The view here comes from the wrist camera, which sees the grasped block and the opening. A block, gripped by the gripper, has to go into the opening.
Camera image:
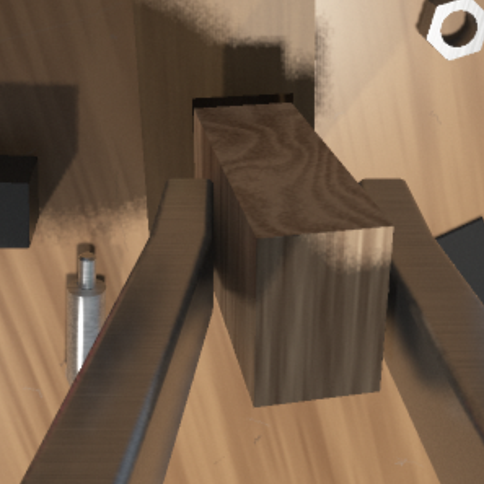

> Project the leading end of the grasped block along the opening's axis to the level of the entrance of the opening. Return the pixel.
(239, 158)

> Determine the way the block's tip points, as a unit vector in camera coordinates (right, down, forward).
[-0.19, -0.36, 0.91]

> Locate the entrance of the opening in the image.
(244, 161)

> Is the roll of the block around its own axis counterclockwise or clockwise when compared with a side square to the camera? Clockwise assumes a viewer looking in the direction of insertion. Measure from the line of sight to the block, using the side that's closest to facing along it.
clockwise

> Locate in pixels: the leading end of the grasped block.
(242, 171)

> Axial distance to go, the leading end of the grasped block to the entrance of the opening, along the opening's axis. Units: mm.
8.0 mm

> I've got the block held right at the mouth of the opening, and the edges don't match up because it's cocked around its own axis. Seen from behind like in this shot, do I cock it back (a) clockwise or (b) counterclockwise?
b

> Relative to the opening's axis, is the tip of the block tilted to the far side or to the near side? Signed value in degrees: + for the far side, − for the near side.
-2

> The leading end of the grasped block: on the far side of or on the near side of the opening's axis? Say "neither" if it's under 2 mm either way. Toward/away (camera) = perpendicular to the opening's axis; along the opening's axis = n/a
neither

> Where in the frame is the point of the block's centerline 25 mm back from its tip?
(267, 217)

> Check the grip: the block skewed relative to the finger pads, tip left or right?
left

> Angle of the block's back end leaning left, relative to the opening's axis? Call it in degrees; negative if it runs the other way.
-6

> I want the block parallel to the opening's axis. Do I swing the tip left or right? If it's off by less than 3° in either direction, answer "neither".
right

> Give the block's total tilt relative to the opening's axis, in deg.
7
